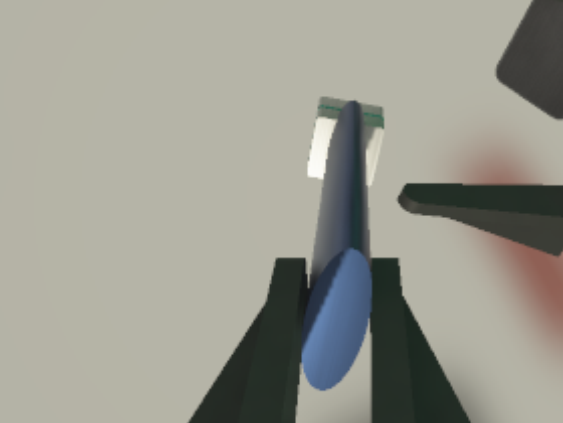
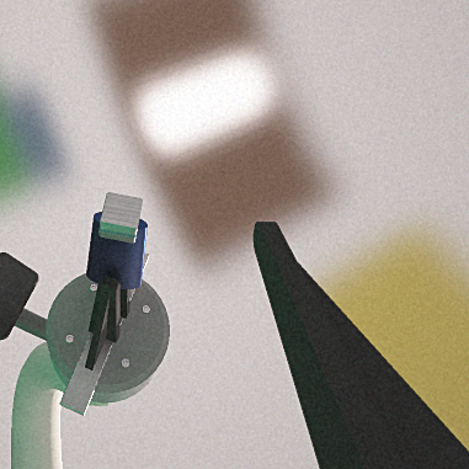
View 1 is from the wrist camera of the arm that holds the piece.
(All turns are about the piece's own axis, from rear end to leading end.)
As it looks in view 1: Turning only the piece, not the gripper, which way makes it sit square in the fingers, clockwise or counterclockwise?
Counterclockwise
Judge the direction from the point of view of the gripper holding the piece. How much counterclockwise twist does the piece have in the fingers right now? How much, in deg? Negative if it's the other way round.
-11
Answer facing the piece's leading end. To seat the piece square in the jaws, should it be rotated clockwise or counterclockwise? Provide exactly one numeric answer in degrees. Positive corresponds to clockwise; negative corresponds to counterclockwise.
11
